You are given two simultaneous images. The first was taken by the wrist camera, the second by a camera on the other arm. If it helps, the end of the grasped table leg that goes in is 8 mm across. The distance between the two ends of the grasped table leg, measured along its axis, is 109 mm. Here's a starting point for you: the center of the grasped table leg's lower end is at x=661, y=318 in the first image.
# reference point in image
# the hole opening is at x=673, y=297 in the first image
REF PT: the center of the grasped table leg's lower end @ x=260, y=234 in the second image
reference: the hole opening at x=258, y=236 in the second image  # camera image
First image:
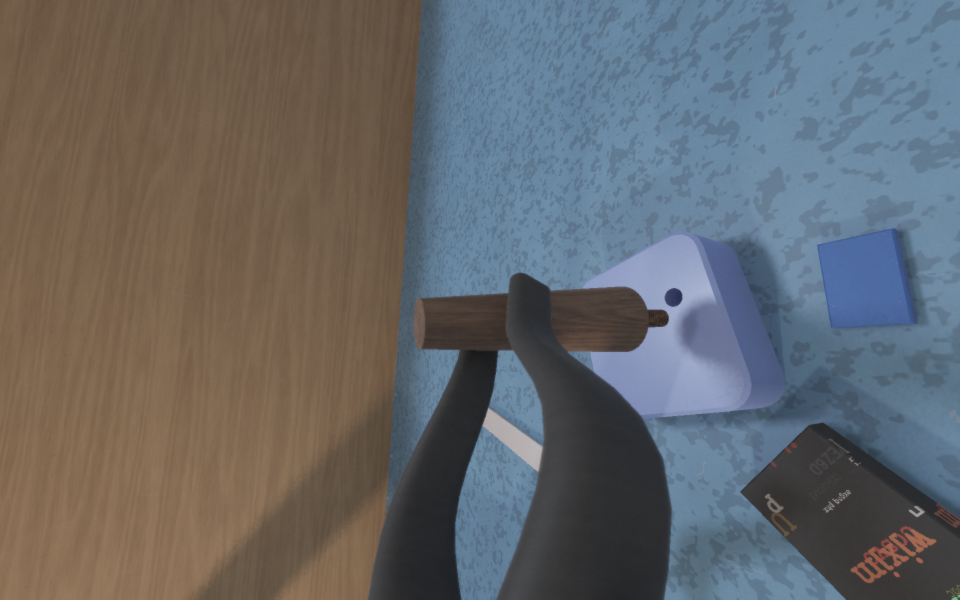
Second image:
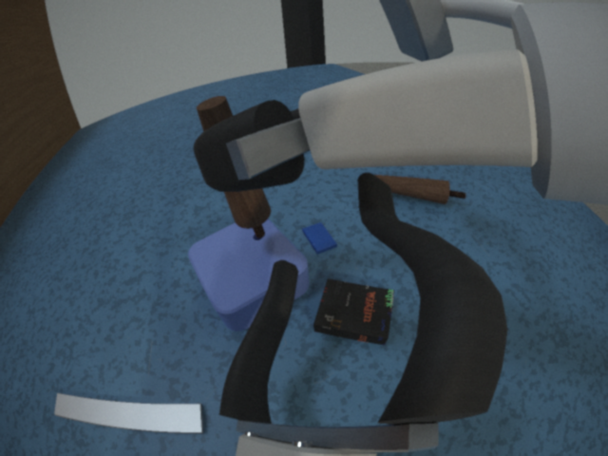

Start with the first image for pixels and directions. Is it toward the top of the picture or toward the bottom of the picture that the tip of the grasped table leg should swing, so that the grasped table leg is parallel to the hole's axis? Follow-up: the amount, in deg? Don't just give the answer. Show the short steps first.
Tip at x=661, y=318
50 mm back along its center line: x=569, y=320
If it were straight, that would be at x=578, y=309
The difference has a component of 12.4 px toward the bottom of the picture
At about 2.6 px/mm, that's 12.4 / 2.6 = 4.8 mm
Its rear end leans asin(4.8 / 50) = 6° that way, so its tip points toward the top of the picture
So: Down, 6°
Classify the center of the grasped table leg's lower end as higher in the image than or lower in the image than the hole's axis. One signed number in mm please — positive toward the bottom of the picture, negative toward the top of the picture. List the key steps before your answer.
Tip at x=661, y=318, hole at x=673, y=297
Gap along the axis ≈ 11.5 mm
Pushed straight in, it lands at x=677, y=319
Its miss has a component of 21.7 px toward the bottom of the picture
Scale that way ≈ 2.15 px/mm
Offset = 21.7 / 2.15 = 10.1 mm
So: 10.1
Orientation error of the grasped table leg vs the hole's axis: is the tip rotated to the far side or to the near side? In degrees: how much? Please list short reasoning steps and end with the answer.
If it were straight, the grasped table leg would be seen about 34° from end-on
It's seen about 40° from end-on
Its rear end leans 40 - 34 = 6° to the far side, so its tip points to the near side
So: Near side, 6°
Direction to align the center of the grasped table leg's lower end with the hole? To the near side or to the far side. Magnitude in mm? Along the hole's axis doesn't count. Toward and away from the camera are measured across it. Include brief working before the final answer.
The first image: tip at x=661, y=318, hole at x=673, y=297
The second image: tip at x=260, y=234, hole at x=258, y=236
Let g be the gap along the axis, d the offset away from the first image's camera, and s the offset downward in the first image
s ≈ 10.1 mm
In the first image it looks 2.8 mm out along the axis: 0.55 g + 0.83 d - 0.04 s = 2.8
In the second image it looks 1.1 mm out along the axis: 0.73 g + 0.1 d - 0.68 s = 1.1
Solving: g = 11.4 mm, d = -3.7 mm
So: Far side, 3.7 mm
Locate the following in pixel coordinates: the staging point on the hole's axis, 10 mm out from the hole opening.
x=659, y=295
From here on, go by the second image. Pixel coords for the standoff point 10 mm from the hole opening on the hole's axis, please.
x=255, y=227
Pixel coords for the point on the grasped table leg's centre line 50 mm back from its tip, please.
x=241, y=185
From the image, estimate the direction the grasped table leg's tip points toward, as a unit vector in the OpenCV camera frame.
[0.14, 0.65, 0.75]
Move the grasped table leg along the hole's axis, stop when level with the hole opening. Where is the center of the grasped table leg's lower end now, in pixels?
x=263, y=244
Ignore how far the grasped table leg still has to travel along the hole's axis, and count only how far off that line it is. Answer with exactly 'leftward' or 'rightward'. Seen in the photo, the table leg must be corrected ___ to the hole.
leftward
